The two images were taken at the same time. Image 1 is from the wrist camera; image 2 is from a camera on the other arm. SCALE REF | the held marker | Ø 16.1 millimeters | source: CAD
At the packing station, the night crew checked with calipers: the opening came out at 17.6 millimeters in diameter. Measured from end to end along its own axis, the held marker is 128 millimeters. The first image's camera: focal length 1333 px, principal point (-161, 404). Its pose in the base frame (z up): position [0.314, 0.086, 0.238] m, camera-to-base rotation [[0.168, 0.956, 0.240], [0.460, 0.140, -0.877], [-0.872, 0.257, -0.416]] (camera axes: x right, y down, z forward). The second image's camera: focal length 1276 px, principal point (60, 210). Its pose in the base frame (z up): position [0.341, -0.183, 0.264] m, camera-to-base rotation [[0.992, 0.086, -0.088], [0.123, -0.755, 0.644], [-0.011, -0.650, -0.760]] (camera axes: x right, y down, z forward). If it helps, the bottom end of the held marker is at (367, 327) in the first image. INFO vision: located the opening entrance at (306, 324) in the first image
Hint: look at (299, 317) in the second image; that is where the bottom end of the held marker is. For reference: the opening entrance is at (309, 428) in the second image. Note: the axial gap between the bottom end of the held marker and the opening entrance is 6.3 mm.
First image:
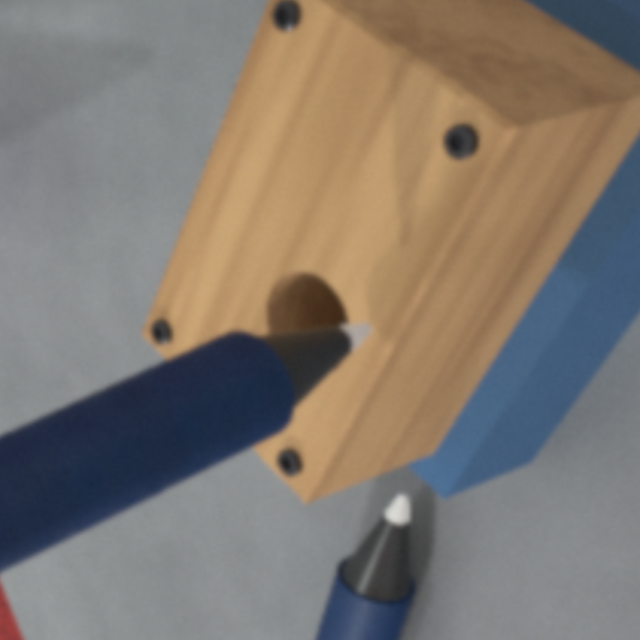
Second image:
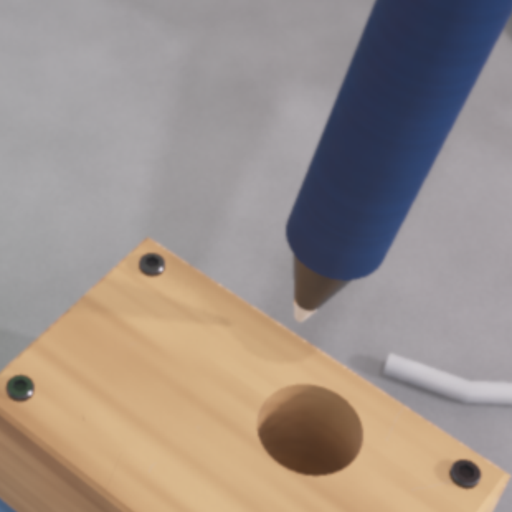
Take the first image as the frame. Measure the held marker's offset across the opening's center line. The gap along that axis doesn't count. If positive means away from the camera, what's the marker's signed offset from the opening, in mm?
-18 mm

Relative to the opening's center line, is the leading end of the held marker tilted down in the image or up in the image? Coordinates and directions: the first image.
up

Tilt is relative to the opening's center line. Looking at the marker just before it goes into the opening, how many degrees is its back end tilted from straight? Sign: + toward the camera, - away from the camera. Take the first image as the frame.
-3.8°

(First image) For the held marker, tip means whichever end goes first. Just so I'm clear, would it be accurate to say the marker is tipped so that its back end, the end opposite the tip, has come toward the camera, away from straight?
No
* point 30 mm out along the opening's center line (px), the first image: (163, 369)
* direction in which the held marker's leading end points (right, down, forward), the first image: [0.86, -0.36, 0.36]
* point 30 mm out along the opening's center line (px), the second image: (337, 323)
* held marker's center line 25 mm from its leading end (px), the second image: (339, 229)
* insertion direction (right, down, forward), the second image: [0.01, 0.65, 0.76]
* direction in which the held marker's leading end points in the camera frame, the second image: [-0.10, 0.61, 0.78]
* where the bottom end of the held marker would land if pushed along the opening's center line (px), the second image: (294, 338)
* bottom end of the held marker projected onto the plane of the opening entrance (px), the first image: (397, 318)

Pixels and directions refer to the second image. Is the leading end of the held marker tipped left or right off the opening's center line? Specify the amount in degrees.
left, 7.0°

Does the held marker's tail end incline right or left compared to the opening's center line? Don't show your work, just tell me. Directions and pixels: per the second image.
right
